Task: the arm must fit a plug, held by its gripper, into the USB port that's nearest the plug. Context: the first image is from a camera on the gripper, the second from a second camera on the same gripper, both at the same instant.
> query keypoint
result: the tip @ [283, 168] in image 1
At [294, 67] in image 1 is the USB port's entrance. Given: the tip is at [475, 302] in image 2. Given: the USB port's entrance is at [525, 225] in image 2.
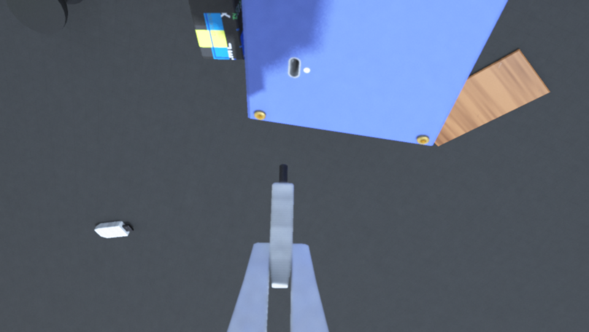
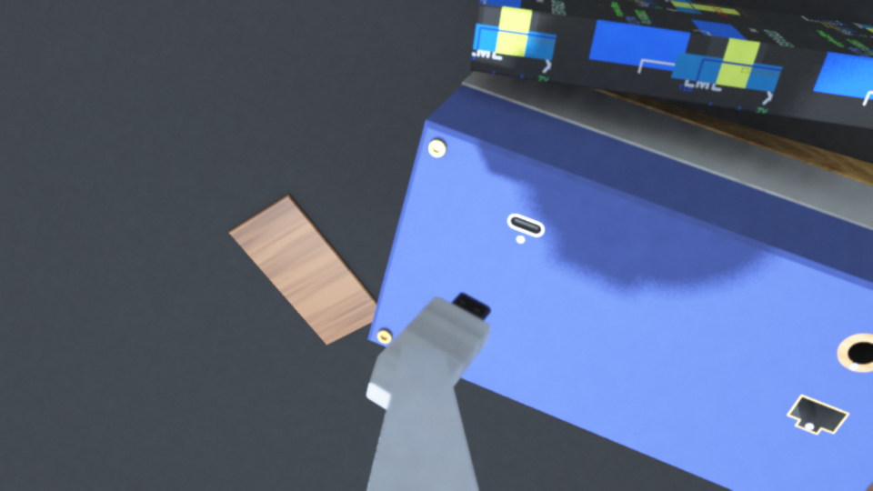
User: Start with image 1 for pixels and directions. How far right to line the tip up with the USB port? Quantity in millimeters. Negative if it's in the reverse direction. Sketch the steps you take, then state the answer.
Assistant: Tip at [283, 168], USB port at [294, 67]
Gap along the axis ≈ 39.3 mm
Pushed straight in, it lands at [301, 75]
Its miss has a component of 8.5 px right
Scale that way ≈ 2.84 px/mm
Offset = 8.5 / 2.84 = 3.0 mm
So: -3.0

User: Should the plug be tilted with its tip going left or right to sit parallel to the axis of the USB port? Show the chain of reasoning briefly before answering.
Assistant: Tip at [283, 168]
30 mm back along its center line: [280, 265]
If it were straight, that would be at [266, 259]
The difference has a component of 15.8 px right
At about 3.52 px/mm, that's 15.8 / 3.52 = 4.5 mm
Its back end leans asin(4.5 / 30) = 9° that way, so its tip points left
So: Right

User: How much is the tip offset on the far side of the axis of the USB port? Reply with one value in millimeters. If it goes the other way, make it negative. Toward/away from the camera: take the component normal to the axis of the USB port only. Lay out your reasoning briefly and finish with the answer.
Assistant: Image 1: tip at [283, 168], USB port at [294, 67]
Image 2: tip at [475, 302], USB port at [525, 225]
Let g be the gap along the axis, d the offset away from image 1's camera, and s the offset to the right in image 1
s ≈ 3.0 mm
In image 1 it looks 30.8 mm out along the axis: 0.73 g + 0.69 d - 0.01 s = 30.8
In image 2 it looks -3.3 mm across the axis (right is positive): -1.0 d - 0.03 s = -3.3
Solving: g = 39.2 mm, d = 3.2 mm
So: 3.2

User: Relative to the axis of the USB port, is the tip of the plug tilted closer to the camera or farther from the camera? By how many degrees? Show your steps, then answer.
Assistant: If it were straight, the plug would be seen about 59° from end-on
It's seen about 69° from end-on
Its back end leans 69 - 59 = 10° farther from the camera, so its tip points closer to the camera
So: Closer, 10°
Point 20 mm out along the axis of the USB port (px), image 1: [285, 112]
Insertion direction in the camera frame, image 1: [0.15, -0.83, 0.53]
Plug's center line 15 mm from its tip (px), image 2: [442, 340]
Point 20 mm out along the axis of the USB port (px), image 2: [510, 259]
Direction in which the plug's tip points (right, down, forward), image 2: [0.49, -0.47, 0.73]
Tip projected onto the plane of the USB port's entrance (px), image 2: [510, 229]

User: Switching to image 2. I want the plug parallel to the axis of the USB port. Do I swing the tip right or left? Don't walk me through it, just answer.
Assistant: Left
